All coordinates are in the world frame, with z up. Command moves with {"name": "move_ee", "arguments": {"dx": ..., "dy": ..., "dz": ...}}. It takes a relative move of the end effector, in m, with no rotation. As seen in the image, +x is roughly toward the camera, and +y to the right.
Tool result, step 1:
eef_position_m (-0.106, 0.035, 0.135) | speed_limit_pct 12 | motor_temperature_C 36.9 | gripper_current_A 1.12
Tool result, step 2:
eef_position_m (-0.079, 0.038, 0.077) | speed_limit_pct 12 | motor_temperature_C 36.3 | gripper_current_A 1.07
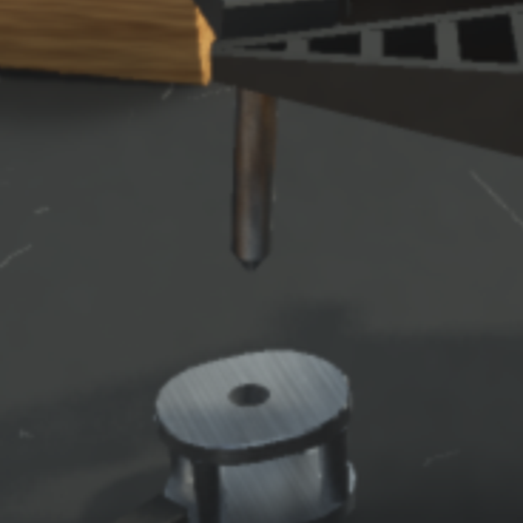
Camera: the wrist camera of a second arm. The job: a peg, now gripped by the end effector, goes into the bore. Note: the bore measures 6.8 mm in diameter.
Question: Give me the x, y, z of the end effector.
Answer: (-0.079, 0.038, 0.077)

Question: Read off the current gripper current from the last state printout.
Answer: 1.07 A

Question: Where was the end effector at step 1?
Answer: (-0.106, 0.035, 0.135)

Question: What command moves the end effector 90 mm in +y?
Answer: {"name": "move_ee", "arguments": {"dx": 0.000, "dy": 0.090, "dz": 0.000}}
